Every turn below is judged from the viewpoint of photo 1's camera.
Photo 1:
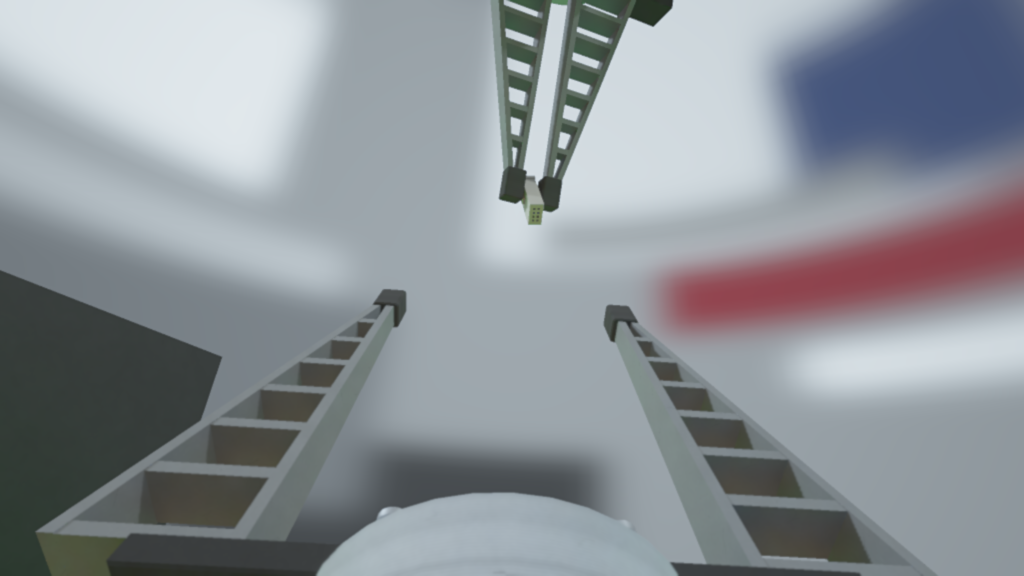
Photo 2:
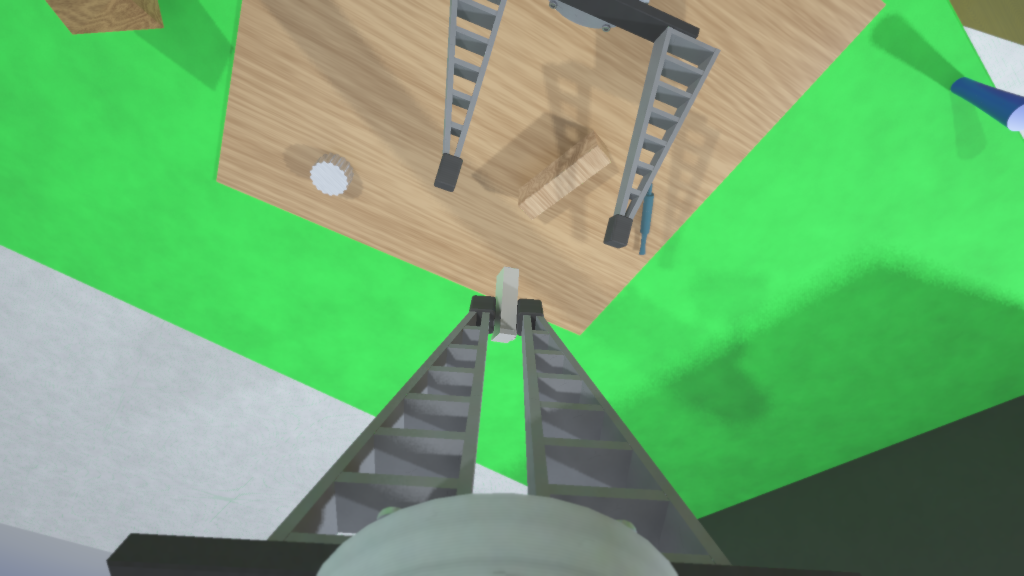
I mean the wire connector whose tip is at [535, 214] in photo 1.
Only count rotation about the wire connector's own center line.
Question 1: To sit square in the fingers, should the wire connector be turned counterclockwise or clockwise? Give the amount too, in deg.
Clockwise, 15°
